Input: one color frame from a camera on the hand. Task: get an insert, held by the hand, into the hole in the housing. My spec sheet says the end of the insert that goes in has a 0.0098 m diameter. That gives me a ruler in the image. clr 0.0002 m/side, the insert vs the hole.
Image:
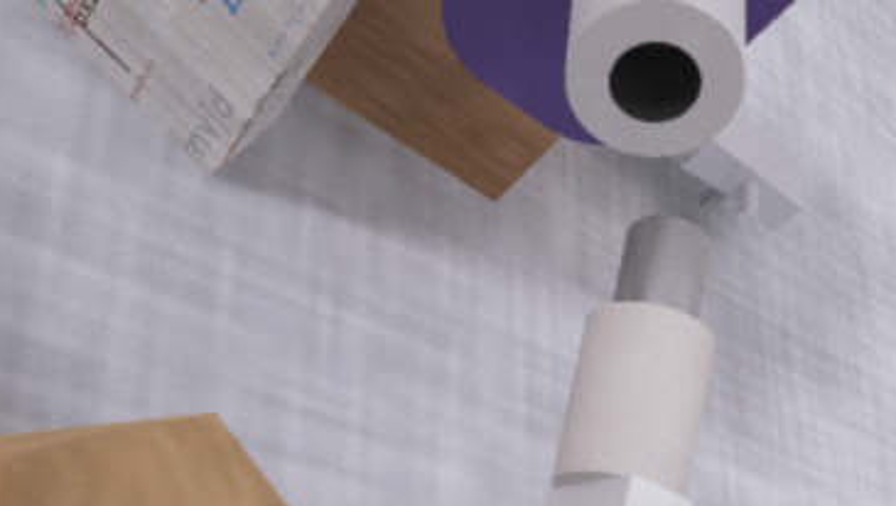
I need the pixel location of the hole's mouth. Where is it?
[655, 83]
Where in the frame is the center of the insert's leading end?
[669, 238]
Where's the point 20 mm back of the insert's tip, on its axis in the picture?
[636, 402]
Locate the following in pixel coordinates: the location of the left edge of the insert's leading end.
[629, 231]
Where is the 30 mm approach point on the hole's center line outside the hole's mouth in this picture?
[646, 299]
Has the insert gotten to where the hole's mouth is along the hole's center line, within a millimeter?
no
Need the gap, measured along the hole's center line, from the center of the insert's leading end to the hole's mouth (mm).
10.3 mm
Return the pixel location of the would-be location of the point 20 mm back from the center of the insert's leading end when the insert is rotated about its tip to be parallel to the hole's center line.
[665, 380]
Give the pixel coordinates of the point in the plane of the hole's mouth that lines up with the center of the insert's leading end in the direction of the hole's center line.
[671, 172]
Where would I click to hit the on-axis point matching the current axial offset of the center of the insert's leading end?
[652, 152]
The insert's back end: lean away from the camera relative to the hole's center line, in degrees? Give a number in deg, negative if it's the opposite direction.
+15.1
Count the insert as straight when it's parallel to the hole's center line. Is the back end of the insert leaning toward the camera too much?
No
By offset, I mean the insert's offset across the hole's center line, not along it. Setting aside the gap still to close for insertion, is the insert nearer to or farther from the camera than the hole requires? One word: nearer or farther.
farther
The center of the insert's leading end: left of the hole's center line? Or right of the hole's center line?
right
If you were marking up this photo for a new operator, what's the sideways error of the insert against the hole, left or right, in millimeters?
Right, 2.2 mm
